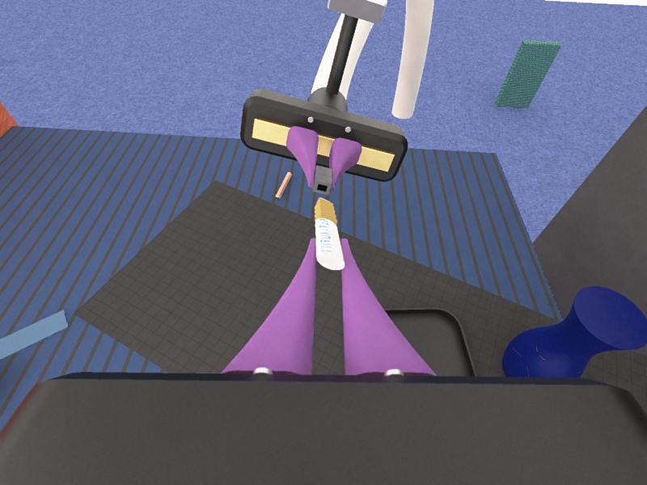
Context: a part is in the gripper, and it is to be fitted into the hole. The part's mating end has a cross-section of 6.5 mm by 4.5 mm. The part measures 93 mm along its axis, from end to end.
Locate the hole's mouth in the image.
(322, 187)
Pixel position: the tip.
(323, 202)
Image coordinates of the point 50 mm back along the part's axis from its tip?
(326, 227)
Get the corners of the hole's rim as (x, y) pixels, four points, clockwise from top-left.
(318, 183), (327, 186), (326, 191), (316, 189)
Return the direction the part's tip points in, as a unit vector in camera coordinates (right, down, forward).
[-0.03, -0.37, 0.93]
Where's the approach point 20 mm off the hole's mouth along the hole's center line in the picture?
(321, 202)
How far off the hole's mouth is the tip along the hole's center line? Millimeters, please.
25.0 mm
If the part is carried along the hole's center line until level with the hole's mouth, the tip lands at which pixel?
(323, 183)
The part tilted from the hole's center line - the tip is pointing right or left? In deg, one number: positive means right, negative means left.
-2
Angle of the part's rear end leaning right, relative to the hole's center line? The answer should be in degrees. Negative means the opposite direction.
2
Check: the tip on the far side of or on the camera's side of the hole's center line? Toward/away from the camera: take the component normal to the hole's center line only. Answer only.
camera's side
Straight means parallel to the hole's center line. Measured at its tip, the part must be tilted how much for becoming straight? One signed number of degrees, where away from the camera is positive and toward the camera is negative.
-17°
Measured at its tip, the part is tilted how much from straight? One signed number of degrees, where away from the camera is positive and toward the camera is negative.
+17°
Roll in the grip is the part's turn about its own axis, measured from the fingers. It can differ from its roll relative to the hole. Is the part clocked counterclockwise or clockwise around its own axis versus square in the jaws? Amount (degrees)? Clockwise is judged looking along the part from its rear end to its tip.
Can't tell exactly from this view: probably between 49° clockwise and 19° clockwise. I'd look again from closer, or from another side.
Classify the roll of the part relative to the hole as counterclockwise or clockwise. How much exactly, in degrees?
Unclear from this view: probably between 33° clockwise and 4° clockwise. I'd look again from closer, or from another side.
